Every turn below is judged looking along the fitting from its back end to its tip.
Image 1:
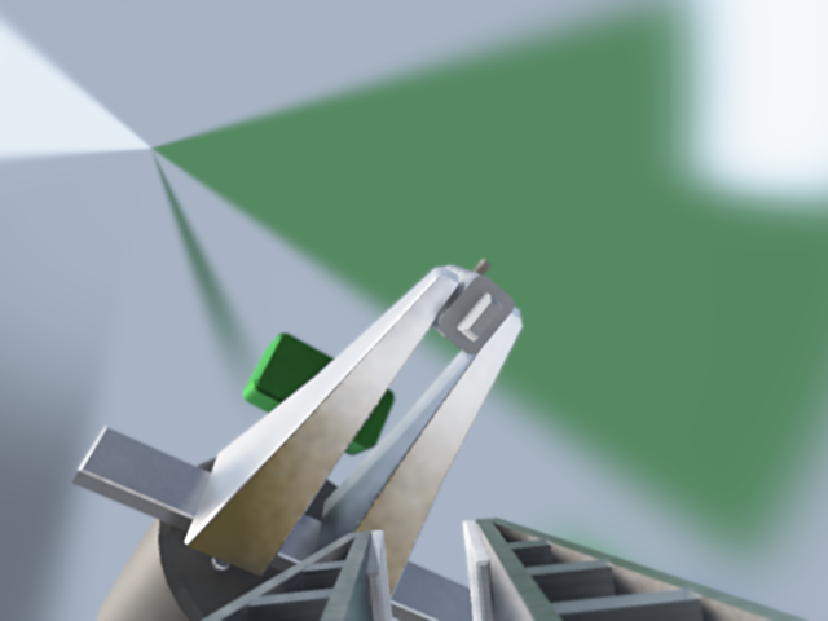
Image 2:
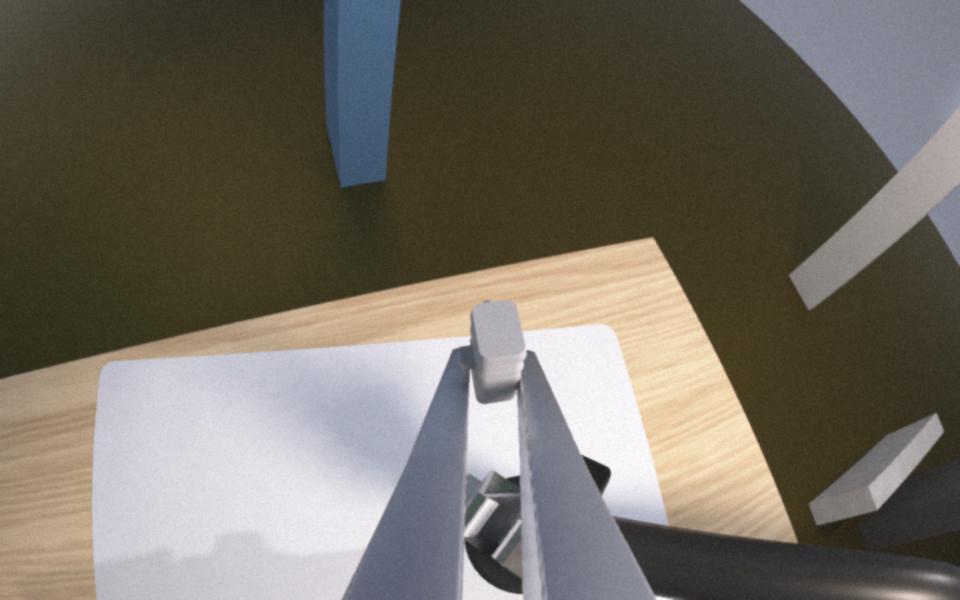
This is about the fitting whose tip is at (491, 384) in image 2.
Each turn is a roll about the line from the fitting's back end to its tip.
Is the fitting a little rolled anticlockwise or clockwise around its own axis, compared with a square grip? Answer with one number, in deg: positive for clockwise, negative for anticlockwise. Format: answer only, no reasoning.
-11
